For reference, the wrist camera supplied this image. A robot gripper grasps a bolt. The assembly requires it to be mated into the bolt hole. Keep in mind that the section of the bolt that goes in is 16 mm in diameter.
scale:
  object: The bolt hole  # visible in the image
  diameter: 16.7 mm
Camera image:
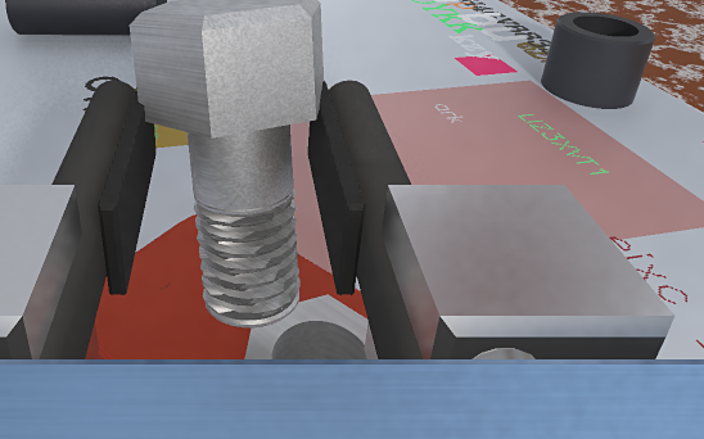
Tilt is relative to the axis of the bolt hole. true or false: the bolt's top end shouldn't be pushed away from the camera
true
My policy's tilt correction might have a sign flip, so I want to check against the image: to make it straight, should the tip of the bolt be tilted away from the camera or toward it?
The tip should be tilted away from the camera.
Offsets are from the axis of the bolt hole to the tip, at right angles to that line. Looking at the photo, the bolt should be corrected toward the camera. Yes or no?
Yes
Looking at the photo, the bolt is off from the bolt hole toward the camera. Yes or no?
No
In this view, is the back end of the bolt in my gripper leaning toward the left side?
Yes
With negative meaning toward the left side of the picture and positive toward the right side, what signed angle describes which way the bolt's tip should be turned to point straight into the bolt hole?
-6°
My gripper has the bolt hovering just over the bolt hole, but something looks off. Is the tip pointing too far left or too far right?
Too far right.
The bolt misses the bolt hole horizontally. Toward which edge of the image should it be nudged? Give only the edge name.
right
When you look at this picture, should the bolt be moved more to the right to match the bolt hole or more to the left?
right
